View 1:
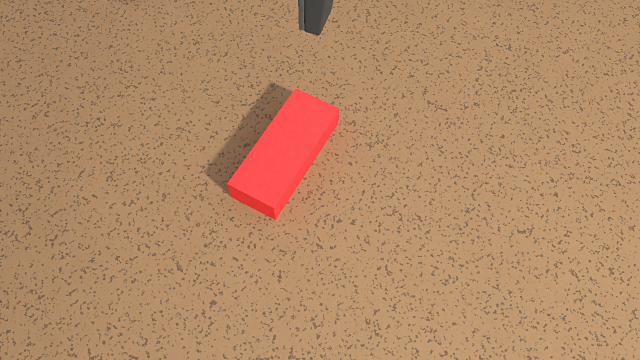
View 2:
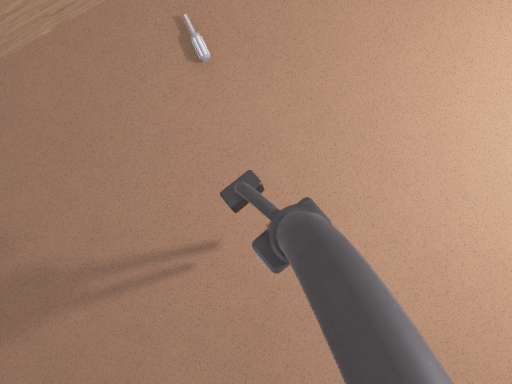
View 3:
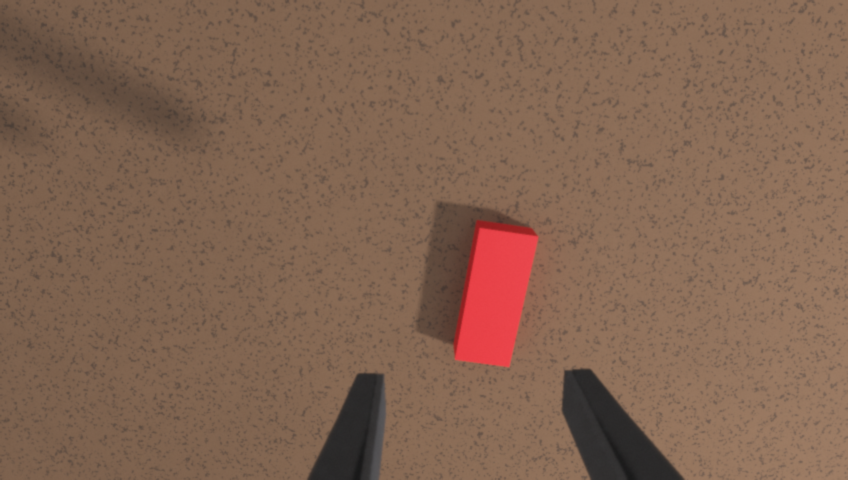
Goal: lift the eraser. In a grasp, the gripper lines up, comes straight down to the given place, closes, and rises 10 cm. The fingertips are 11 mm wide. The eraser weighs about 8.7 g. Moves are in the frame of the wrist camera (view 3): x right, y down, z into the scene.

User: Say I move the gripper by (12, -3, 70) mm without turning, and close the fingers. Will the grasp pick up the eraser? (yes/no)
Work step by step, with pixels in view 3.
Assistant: Open fingertips: (434, 328) and (544, 325)
Their height above the table: 8 mm
Way in: clear.
The fingers overlap it by 3 mm from their tips.
Width at the pads: 21 mm
Once gripped, the pads press on it about 10° from head-on.
Weight: about 8.7 g
Center of mass: (493, 294), 12 mm horizontally from the middle of where it's gripped
The pads can hold that.
Answer: yes
